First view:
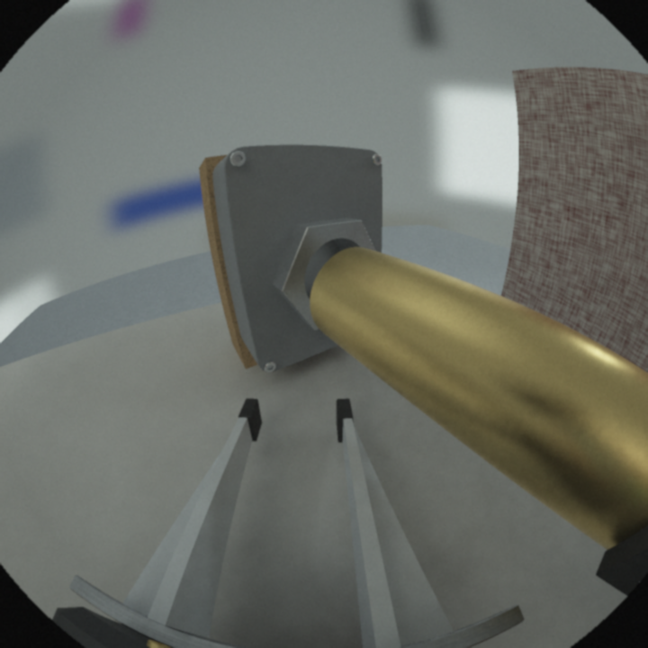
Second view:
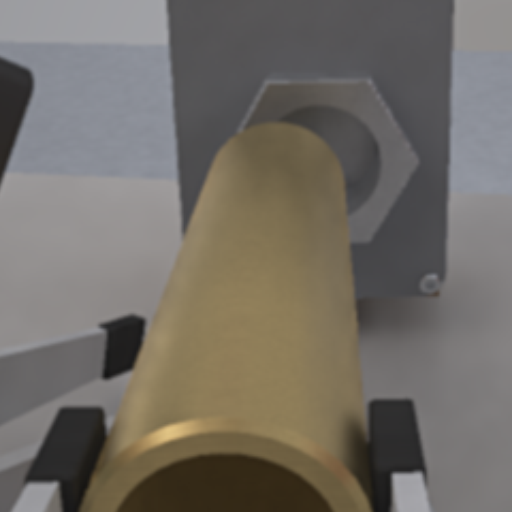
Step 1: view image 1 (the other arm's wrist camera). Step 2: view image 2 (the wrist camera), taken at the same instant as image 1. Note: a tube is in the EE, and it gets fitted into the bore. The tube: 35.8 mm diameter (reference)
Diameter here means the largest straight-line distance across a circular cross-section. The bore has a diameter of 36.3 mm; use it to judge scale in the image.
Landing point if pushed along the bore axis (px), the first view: [317, 276]
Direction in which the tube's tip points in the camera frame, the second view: [-0.03, -0.28, 0.96]

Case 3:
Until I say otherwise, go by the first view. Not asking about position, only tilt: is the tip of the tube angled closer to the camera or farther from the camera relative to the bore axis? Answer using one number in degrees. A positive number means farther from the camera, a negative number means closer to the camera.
0
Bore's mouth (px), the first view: [338, 275]
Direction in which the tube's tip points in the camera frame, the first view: [-0.54, -0.39, 0.74]
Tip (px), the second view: [276, 187]
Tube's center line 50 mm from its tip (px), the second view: [264, 272]
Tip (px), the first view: [351, 294]

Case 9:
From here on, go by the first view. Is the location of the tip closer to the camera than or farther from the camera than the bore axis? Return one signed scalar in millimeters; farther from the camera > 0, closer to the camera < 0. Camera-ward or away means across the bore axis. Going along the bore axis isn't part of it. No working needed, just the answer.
-10.8
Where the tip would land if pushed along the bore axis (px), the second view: [280, 157]
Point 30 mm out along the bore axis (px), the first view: [382, 296]
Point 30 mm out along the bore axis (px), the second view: [320, 202]
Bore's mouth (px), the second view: [319, 164]

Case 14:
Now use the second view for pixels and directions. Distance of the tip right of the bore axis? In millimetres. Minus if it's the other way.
-11.6

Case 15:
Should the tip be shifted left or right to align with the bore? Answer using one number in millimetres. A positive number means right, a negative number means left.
+11.6

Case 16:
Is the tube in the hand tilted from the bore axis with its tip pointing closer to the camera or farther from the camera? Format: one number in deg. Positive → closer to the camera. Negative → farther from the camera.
0
